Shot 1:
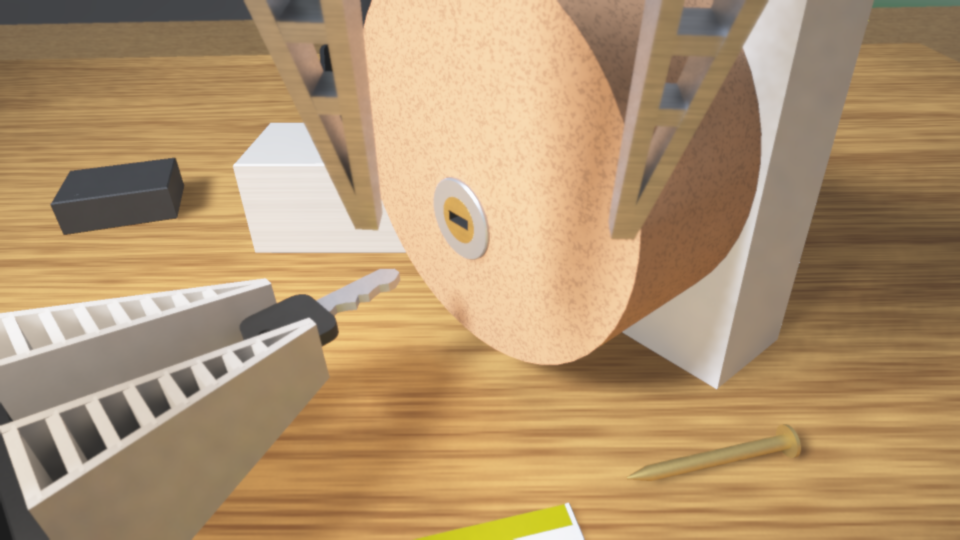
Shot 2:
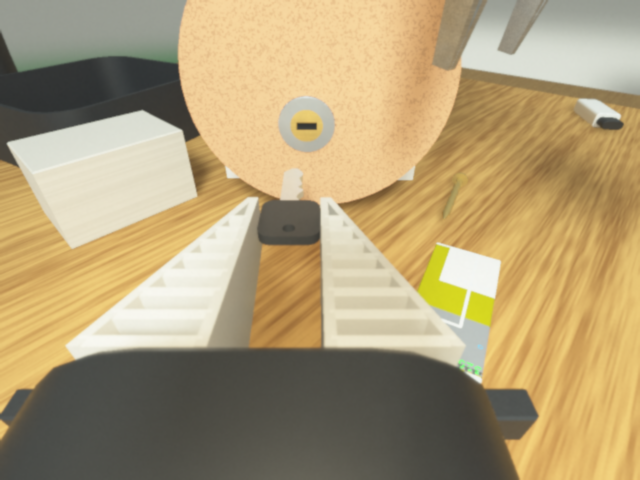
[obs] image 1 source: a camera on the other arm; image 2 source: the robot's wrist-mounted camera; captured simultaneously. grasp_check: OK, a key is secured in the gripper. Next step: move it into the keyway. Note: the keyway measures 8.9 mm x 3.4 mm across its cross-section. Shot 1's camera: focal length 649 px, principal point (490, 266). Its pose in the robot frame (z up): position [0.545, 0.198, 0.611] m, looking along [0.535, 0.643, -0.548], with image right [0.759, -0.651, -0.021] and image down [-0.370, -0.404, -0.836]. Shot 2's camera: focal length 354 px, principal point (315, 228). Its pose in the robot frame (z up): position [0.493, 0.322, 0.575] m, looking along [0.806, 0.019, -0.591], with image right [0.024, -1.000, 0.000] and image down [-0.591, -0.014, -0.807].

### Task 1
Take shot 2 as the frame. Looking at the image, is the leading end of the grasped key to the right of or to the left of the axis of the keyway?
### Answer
Left
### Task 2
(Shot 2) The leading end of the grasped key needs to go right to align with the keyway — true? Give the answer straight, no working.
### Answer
Yes
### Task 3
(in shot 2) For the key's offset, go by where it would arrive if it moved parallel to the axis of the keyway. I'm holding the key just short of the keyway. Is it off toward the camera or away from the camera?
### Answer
It's off away from the camera.
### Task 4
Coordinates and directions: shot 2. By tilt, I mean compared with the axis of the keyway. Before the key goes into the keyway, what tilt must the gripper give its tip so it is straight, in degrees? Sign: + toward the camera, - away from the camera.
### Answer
-2°
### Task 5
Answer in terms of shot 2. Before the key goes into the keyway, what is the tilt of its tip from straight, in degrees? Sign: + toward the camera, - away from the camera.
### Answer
+2°
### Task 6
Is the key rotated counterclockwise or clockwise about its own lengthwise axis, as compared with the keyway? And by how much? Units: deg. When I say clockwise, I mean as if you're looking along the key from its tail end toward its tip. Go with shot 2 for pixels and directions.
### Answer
0 degrees
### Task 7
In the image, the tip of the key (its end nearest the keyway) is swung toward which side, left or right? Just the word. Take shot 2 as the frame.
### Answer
left
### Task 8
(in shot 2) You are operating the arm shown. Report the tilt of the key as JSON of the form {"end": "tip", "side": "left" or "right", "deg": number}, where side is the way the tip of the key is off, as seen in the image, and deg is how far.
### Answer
{"end": "tip", "side": "left", "deg": 2}
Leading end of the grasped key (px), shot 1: (397, 274)
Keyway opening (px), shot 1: (458, 220)
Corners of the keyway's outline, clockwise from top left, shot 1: (448, 209), (467, 220), (468, 231), (449, 219)
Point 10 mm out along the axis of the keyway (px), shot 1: (430, 232)
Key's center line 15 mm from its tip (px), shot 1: (352, 297)
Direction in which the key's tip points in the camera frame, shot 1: [0.74, -0.41, 0.53]
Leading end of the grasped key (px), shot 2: (294, 171)
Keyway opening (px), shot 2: (306, 126)
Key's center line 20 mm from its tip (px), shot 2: (292, 198)
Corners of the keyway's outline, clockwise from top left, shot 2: (296, 122), (316, 122), (316, 130), (296, 129)
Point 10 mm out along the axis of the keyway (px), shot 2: (305, 134)
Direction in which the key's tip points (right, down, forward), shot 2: [0.00, -0.62, 0.79]
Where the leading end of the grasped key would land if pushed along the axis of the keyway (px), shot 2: (297, 151)
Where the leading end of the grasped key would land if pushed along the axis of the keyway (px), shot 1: (451, 249)
